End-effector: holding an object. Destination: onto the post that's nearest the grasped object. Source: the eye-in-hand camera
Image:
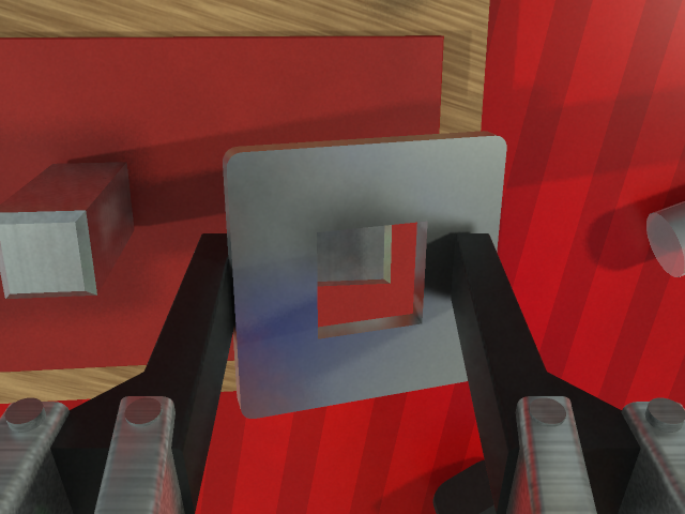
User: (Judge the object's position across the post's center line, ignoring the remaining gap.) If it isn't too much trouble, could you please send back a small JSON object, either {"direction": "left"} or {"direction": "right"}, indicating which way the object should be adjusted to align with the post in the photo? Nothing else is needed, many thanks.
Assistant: {"direction": "left"}
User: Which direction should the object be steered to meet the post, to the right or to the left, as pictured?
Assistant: It should be steered to the left.
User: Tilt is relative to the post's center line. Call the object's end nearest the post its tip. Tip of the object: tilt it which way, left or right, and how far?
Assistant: 11° to the right
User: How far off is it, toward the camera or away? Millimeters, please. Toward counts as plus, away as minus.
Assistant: +4 mm
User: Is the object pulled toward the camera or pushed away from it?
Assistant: pulled
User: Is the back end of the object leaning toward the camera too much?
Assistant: No
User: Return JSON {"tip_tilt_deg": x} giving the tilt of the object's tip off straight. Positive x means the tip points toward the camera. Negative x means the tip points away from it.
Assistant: {"tip_tilt_deg": 5}
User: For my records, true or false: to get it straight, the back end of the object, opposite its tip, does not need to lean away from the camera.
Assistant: True
